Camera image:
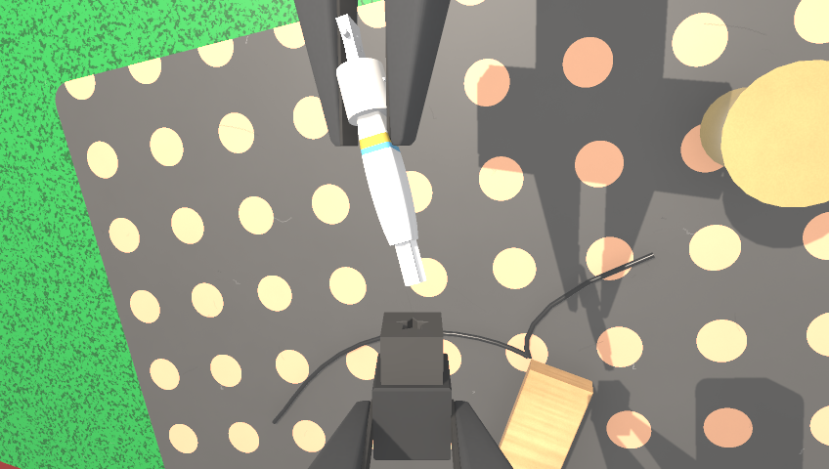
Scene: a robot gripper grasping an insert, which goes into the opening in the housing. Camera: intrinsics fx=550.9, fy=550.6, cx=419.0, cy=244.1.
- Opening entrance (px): (412, 323)
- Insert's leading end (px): (415, 283)
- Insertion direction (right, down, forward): [0.00, 0.96, 0.26]
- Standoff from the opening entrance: 5.5 mm
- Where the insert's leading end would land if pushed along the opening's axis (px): (415, 310)

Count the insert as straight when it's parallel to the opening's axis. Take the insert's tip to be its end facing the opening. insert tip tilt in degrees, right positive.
14

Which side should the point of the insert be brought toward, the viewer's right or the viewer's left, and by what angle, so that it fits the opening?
The viewer's left, 14°

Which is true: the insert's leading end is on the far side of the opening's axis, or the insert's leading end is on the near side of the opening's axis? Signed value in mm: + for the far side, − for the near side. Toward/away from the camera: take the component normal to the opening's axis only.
+6.4

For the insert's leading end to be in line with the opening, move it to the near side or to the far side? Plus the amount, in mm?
Near side, 6.4 mm

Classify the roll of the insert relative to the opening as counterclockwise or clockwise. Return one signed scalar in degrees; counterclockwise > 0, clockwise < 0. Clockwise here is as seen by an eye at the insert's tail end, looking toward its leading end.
-10

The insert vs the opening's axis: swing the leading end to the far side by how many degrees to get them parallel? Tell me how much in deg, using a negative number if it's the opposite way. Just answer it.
+17
